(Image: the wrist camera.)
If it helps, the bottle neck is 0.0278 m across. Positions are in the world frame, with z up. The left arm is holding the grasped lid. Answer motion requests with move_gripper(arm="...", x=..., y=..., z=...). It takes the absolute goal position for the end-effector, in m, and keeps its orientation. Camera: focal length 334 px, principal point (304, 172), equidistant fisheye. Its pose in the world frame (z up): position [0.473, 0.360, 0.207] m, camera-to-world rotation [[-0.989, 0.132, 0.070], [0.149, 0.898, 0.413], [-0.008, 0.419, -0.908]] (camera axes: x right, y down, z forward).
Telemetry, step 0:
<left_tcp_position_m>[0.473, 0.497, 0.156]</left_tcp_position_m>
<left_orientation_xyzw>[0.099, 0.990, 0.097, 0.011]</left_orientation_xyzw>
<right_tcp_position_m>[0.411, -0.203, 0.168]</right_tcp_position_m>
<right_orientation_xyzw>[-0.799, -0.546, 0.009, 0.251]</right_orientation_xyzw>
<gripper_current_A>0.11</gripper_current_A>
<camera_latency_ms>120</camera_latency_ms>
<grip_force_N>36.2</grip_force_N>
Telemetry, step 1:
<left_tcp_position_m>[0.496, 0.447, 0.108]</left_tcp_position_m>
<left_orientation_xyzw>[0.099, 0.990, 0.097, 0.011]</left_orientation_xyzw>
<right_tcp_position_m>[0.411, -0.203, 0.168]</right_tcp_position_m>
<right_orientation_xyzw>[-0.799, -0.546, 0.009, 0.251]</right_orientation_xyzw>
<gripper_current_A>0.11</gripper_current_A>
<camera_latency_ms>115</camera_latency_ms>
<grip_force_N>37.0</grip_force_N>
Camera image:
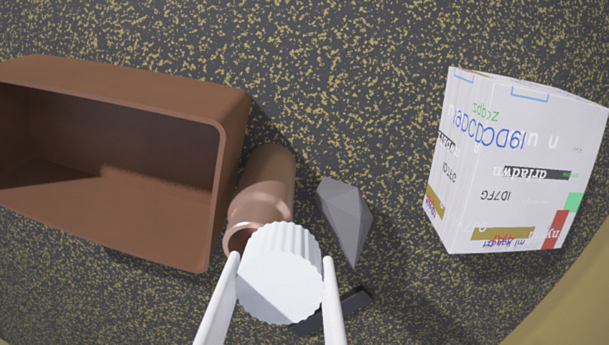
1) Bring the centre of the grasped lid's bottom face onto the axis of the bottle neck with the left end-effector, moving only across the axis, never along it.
move_gripper(arm="left", x=0.509, y=0.444, z=0.108)

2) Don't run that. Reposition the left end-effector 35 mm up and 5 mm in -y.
move_gripper(arm="left", x=0.496, y=0.442, z=0.143)

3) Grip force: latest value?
37.0 N
